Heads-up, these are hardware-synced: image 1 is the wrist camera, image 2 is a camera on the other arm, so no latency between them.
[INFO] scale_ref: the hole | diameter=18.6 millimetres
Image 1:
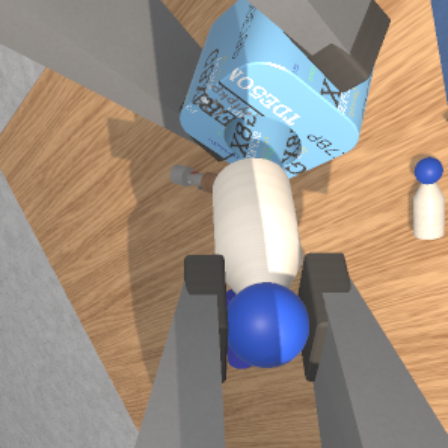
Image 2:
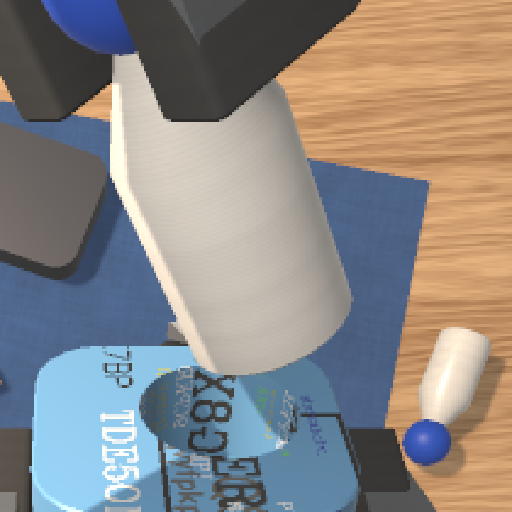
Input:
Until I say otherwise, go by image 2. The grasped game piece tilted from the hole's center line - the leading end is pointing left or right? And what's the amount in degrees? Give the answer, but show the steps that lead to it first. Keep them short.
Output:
Leading end at [271, 325]
20 mm back along its center line: [208, 167]
If it were straight, that would be at [298, 149]
The difference has a component of 86.5 px left
At about 10.13 px/mm, that's 86.5 / 10.13 = 8.5 mm
Its tail end leans asin(8.5 / 20) = 25° that way, so its leading end points right
=> 25 degrees right
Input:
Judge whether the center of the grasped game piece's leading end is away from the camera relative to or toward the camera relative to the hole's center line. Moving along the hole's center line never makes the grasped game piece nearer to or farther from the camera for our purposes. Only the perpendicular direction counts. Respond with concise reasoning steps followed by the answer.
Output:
Image 2: leading end at [271, 325], hole at [219, 409]
Image 1: leading end at [251, 188], hole at [262, 142]
Let g be the gap along the axis, d the offset away from image 2's camera, and s the offset to the right in image 2
s ≈ 4.5 mm
In image 2 it looks 9.9 mm out along the axis: 0.82 g + 0.58 d - 0.01 s = 9.9
In image 1 it looks 0.4 mm across the axis (right is positive): 0.73 d - 0.68 s = 0.4
Solving: g = 8.8 mm, d = 4.7 mm
=> Away
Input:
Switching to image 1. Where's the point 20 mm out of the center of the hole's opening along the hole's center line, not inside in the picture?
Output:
[241, 215]
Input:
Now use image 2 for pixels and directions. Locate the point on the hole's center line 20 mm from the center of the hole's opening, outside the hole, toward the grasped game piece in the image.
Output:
[239, 249]
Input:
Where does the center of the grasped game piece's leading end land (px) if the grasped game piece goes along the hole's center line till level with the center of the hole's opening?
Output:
[261, 390]
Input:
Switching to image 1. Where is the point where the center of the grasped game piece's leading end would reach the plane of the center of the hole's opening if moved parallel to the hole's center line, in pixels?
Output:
[259, 158]
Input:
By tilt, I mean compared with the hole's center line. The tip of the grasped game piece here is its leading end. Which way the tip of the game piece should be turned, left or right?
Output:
It should be turned to the right.
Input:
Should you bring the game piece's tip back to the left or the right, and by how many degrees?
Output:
The right, 14°
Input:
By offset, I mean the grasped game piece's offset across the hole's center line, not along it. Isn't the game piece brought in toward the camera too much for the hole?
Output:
No
